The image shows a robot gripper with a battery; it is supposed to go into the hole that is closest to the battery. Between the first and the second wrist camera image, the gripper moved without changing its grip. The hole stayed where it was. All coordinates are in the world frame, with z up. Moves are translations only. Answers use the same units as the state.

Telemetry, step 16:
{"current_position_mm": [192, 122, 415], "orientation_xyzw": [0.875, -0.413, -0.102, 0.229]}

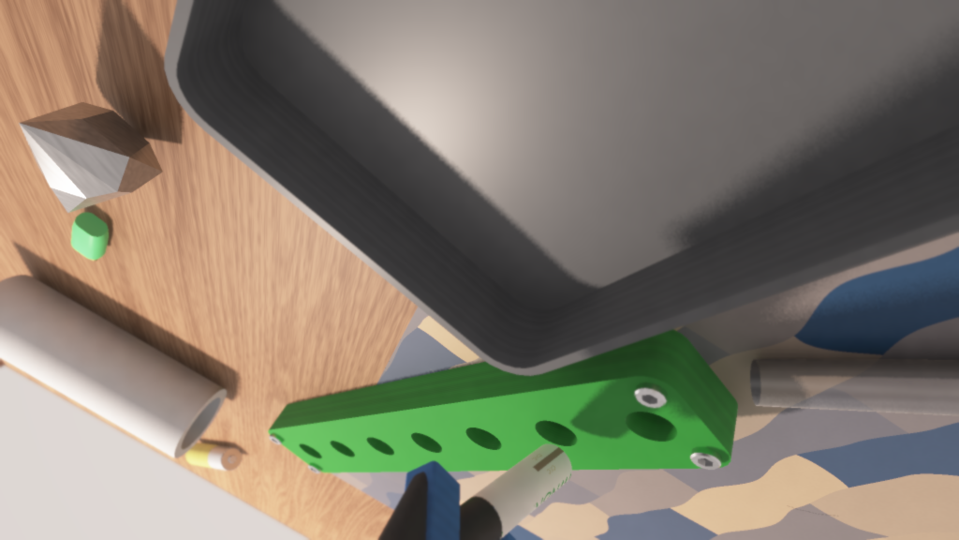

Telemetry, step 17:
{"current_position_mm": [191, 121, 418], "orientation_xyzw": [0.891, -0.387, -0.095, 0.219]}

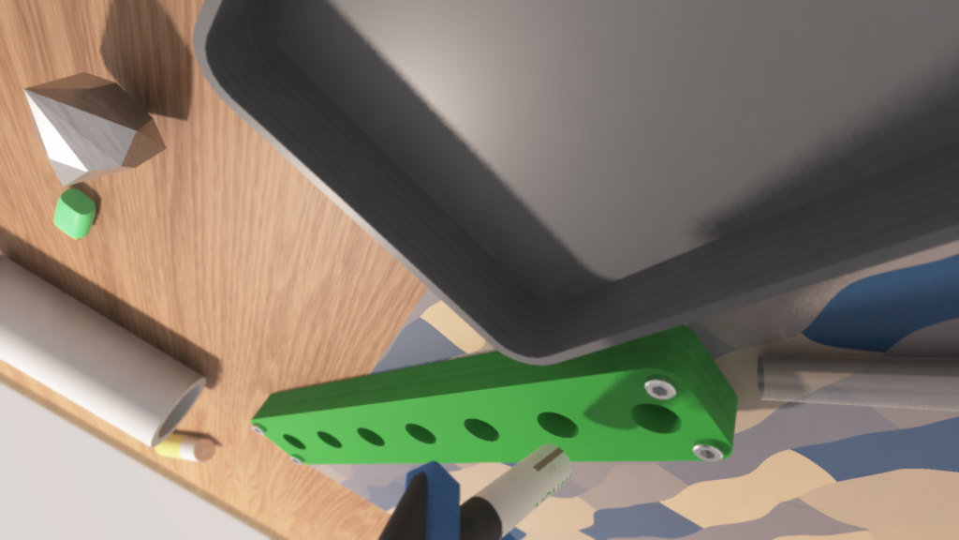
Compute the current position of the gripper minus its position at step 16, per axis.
[-1, -1, 3]
